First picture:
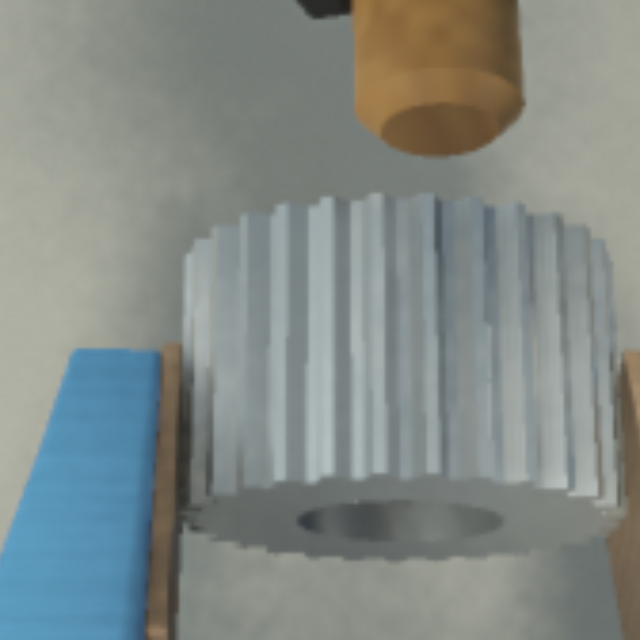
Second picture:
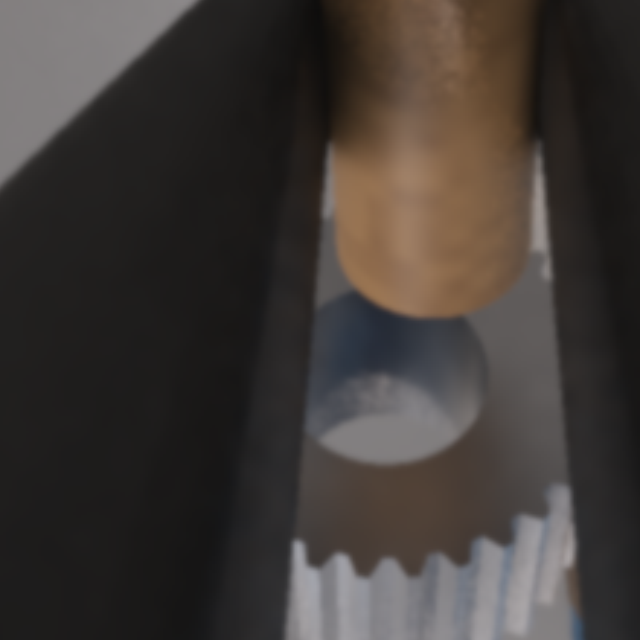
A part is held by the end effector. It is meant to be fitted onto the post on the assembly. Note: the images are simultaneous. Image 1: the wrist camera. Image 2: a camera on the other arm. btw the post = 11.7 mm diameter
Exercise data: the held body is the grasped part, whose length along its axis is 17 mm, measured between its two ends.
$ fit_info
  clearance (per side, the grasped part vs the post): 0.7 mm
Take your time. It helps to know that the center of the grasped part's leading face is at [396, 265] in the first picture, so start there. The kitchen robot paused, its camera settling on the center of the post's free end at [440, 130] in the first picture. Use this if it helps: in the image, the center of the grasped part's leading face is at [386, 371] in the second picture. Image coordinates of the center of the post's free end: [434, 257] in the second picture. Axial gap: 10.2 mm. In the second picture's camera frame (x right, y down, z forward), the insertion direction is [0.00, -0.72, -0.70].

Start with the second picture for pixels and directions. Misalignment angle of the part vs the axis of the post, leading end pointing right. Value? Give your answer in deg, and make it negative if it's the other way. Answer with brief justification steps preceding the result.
Leading end at [386, 371]
10 mm back along its center line: [385, 447]
If it were straight, that would be at [389, 458]
The difference has a component of 3.9 px left
At about 14.73 px/mm, that's 3.9 / 14.73 = 0.3 mm
Its rear end leans asin(0.3 / 10) = 2° that way, so its leading end points right
So: 2
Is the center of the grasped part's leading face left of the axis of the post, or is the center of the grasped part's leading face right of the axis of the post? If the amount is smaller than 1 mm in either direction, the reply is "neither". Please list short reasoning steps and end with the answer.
Leading end at [386, 371], post at [434, 257]
Gap along the axis ≈ 10.2 mm
Pushed straight on, it lands at [383, 271]
Its miss has a component of 51.0 px left
Scale that way ≈ 16.67 px/mm
Offset = 51.0 / 16.67 = 3.1 mm
So: Left
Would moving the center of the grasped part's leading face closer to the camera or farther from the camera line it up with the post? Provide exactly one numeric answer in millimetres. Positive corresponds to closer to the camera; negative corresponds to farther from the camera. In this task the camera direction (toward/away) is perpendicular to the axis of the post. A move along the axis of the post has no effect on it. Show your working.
The second picture: leading end at [386, 371], post at [434, 257]
The first picture: leading end at [396, 265], post at [440, 130]
Let g be the gap along the axis, d the offset away from the second picture's camera, and s the offset to the right in the second picture
s ≈ -3.1 mm
In the second picture it looks 7.2 mm out along the axis: 0.63 g - 0.78 d - 0.02 s = 7.2
In the first picture it looks 8.8 mm out along the axis: 0.89 g + 0.45 d - 0.07 s = 8.8
Solving: g = 10.1 mm, d = -1.0 mm
So: -1.0
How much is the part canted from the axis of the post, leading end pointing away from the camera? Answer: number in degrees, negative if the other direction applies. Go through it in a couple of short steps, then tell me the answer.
Leading end at [386, 371]
10 mm back along its center line: [385, 447]
If it were straight, that would be at [389, 458]
The difference has a component of 10.3 px farther from the camera
At about 12.67 px/mm, that's 10.3 / 12.67 = 0.8 mm
Its rear end leans asin(0.8 / 10) = 5° that way, so its leading end points closer to the camera
So: -5
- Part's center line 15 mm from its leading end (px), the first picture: [400, 490]
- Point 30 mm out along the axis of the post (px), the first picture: [456, 563]
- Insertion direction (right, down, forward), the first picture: [0.01, -0.89, 0.46]
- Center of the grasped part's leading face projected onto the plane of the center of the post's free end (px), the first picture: [393, 129]
